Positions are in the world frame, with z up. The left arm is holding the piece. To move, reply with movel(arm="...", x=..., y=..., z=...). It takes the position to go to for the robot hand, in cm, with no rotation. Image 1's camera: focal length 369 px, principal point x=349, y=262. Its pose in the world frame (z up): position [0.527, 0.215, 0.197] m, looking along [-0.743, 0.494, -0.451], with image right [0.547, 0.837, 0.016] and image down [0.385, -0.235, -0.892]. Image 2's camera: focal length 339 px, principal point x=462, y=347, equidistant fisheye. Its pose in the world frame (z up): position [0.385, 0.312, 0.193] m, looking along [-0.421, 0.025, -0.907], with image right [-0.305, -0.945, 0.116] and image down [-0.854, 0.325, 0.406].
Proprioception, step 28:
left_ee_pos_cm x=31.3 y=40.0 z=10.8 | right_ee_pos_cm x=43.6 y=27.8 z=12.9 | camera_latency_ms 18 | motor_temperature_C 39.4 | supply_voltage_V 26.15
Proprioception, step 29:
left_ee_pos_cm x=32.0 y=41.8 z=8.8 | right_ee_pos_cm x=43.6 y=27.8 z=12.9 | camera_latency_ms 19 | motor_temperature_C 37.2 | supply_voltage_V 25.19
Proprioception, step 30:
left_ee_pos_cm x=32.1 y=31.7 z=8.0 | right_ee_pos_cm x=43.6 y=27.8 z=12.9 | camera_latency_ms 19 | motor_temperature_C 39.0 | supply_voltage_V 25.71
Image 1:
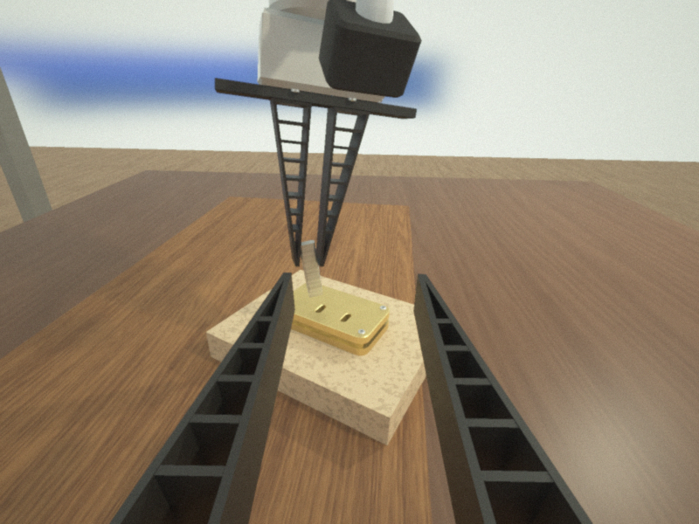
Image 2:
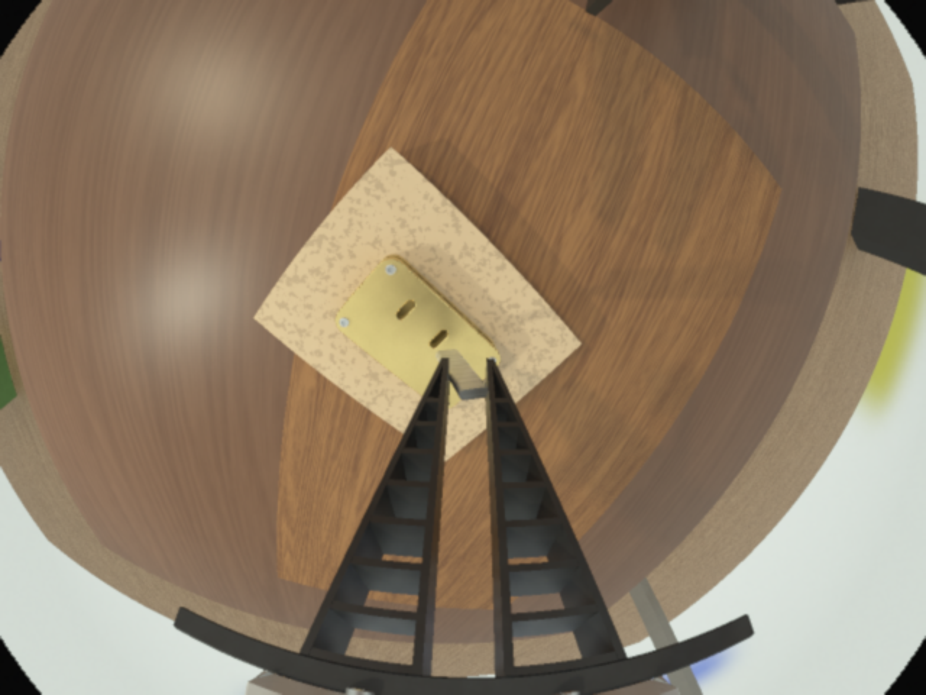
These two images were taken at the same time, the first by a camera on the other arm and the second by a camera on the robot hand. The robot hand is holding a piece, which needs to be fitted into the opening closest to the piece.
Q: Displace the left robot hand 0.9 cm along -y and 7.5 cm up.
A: movel(arm="left", x=32.1, y=30.8, z=15.5)
